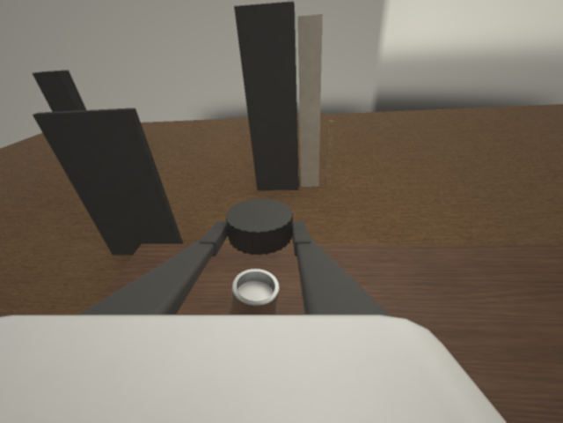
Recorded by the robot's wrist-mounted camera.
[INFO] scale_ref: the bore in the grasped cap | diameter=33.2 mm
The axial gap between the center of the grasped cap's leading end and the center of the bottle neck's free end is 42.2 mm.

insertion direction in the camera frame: [-0.11, 0.85, 0.51]
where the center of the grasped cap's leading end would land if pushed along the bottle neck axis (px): (256, 284)
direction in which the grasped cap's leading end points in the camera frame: [0.00, 0.87, 0.49]
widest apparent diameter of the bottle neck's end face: 46 px
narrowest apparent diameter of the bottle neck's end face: 34 px
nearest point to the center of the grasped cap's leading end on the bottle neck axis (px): (260, 235)
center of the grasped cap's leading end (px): (260, 235)
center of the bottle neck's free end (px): (256, 285)
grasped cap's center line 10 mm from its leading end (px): (259, 220)
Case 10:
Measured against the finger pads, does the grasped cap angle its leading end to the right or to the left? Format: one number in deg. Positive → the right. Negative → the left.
0
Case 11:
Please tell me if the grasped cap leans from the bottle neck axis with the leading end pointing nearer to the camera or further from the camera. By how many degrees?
nearer, 2°
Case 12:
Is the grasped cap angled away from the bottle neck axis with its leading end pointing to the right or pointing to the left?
right
